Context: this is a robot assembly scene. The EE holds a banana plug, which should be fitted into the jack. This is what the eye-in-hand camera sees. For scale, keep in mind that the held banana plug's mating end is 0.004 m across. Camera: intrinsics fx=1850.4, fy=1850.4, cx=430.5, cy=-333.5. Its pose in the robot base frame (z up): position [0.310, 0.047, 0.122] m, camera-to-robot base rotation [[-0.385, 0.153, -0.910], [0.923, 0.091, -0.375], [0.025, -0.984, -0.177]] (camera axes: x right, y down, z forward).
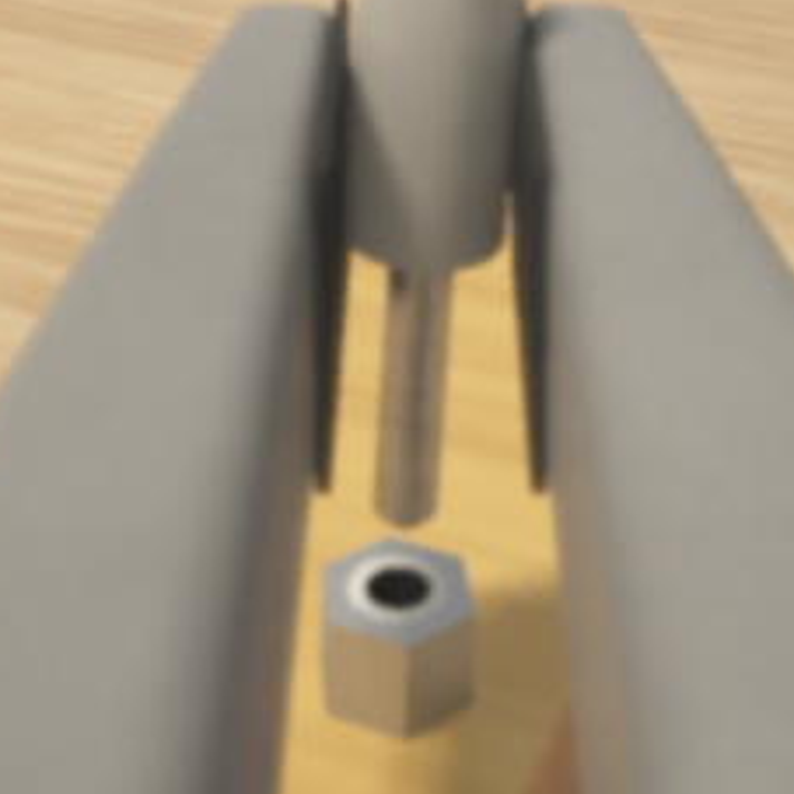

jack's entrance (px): (397,588)
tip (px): (404,514)
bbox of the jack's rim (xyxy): [363, 565, 432, 612]
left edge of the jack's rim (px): (363,587)
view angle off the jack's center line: 53 degrees
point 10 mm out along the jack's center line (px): (401,442)
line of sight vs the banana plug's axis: 56 degrees
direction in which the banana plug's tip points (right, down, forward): [-0.06, 0.98, 0.17]
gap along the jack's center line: 7.8 mm
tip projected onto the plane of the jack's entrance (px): (401,631)
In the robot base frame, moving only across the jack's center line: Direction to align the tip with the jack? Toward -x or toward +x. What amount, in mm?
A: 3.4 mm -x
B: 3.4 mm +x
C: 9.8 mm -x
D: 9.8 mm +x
A
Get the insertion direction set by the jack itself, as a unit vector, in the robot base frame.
[0.00, 0.00, -1.00]
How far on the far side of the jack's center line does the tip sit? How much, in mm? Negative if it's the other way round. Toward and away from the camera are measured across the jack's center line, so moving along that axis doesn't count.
-3.8
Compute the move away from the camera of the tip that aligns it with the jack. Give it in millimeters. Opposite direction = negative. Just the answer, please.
+3.8
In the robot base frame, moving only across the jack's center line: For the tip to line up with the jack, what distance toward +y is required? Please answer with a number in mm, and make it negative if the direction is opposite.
-1.7
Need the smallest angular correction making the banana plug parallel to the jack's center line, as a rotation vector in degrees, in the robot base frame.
[2, 1, 0]
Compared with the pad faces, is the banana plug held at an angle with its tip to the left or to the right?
left
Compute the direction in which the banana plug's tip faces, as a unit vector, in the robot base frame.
[0.02, -0.03, -1.00]
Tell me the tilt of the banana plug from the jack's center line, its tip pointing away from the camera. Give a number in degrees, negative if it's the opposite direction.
0
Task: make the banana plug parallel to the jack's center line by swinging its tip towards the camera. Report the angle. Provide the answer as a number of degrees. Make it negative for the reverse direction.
0
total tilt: 2 degrees
